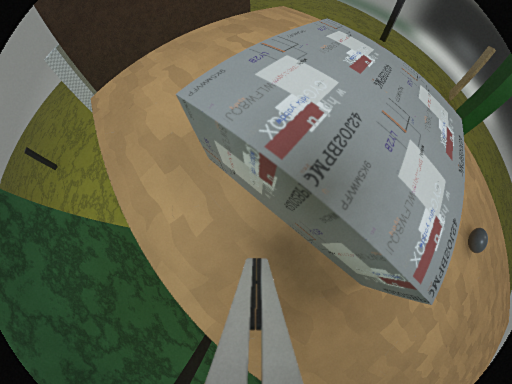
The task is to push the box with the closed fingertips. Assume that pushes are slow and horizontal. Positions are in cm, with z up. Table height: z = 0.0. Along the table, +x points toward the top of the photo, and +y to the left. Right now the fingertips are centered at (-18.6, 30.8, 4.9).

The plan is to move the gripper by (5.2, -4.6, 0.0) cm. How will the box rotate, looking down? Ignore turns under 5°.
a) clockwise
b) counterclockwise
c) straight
c

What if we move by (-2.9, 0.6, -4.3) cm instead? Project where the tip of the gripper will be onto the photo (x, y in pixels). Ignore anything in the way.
(248, 293)

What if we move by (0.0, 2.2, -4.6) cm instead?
(228, 254)

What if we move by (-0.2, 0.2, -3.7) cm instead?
(254, 259)

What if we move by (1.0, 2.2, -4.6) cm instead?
(229, 241)
